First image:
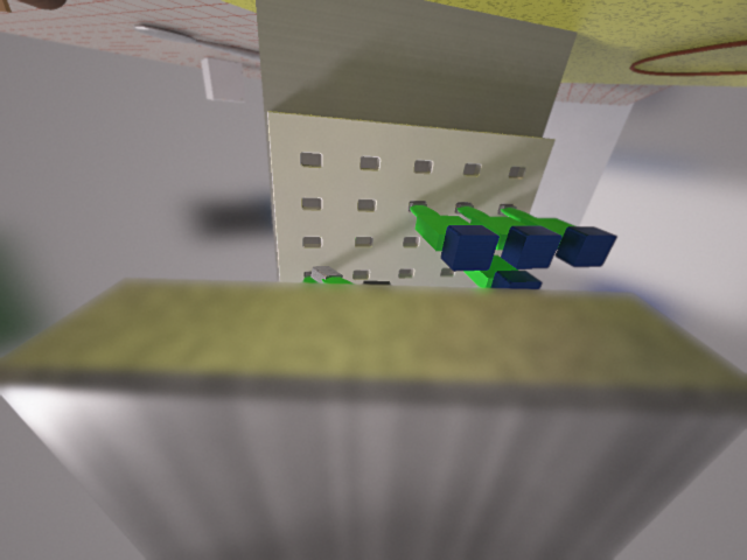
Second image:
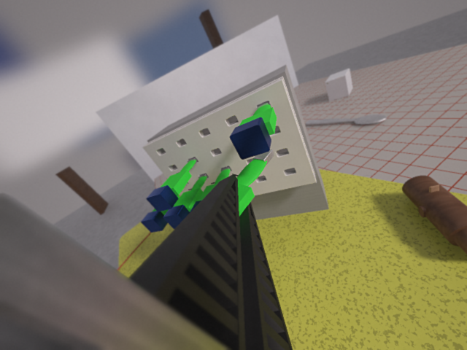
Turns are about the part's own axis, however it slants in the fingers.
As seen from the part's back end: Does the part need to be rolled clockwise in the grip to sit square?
no

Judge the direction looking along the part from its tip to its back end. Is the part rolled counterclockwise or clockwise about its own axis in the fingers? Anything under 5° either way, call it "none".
counterclockwise

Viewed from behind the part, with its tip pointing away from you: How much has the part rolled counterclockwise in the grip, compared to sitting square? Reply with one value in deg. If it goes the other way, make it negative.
-15
